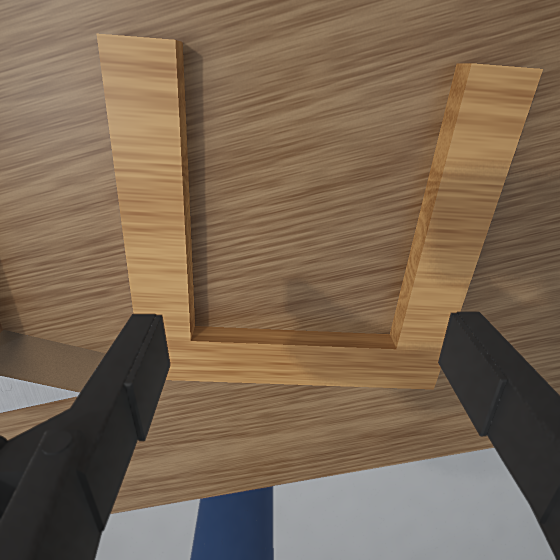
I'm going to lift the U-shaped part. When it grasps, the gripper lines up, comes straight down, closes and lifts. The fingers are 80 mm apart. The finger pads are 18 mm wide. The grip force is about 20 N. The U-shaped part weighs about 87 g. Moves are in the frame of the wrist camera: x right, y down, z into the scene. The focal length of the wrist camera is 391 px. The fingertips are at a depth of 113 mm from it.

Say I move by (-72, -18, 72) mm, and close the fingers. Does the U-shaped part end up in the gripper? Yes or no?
Yes

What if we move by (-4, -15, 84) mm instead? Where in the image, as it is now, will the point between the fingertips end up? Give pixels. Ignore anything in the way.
(287, 284)

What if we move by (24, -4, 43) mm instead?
(359, 312)
